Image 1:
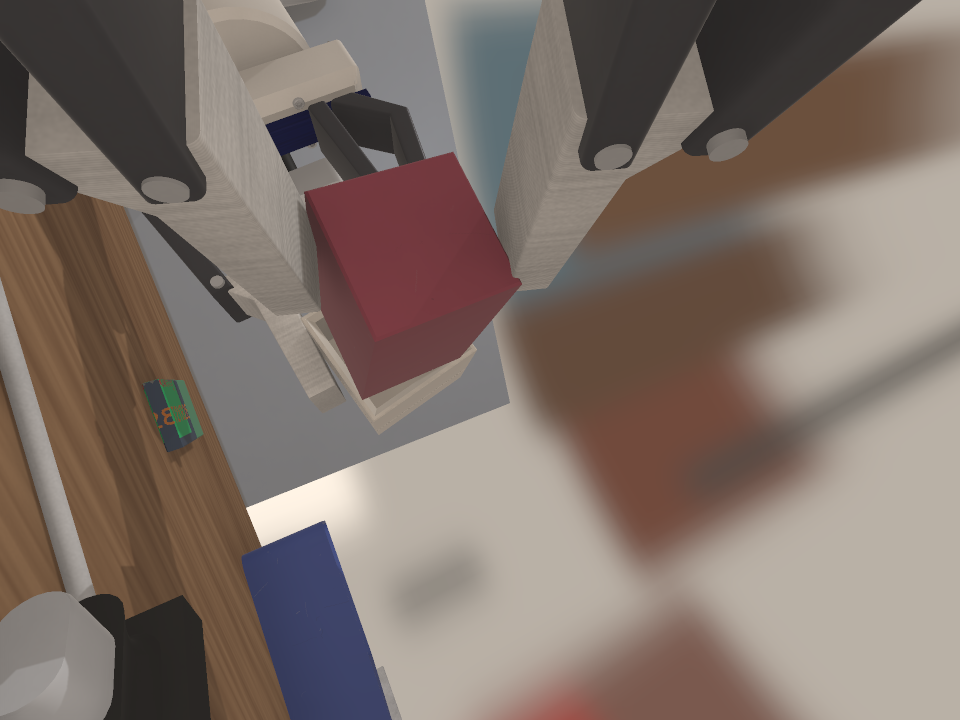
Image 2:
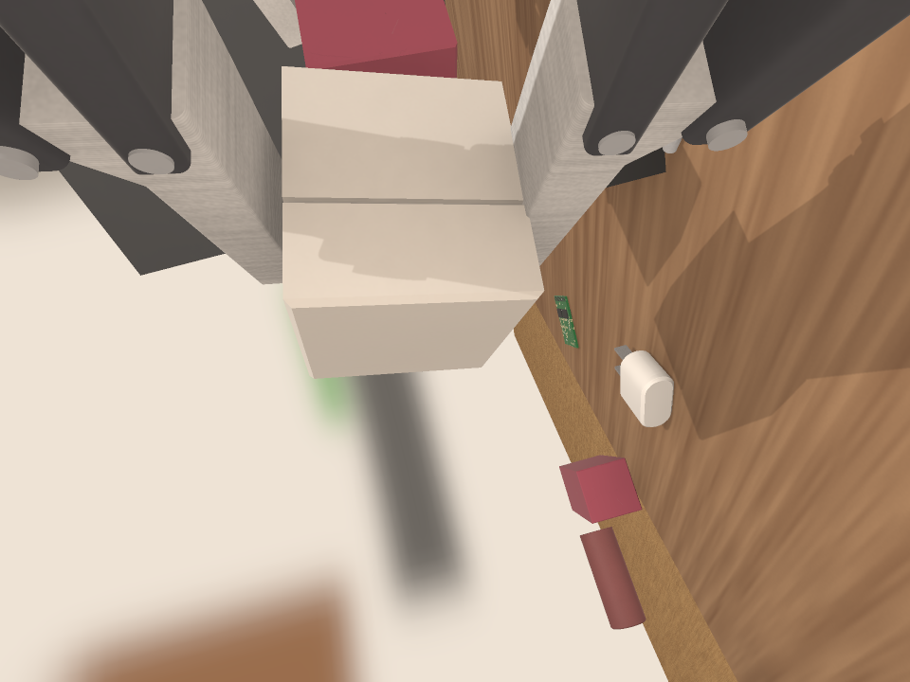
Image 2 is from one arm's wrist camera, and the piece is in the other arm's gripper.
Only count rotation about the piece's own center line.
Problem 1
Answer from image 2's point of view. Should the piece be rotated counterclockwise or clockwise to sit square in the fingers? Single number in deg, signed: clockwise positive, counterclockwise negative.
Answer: -19

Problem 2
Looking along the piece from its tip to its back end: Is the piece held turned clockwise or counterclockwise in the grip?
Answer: Clockwise

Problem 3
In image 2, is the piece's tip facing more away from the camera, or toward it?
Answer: Toward

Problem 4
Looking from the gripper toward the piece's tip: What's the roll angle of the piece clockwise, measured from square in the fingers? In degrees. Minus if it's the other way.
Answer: -19
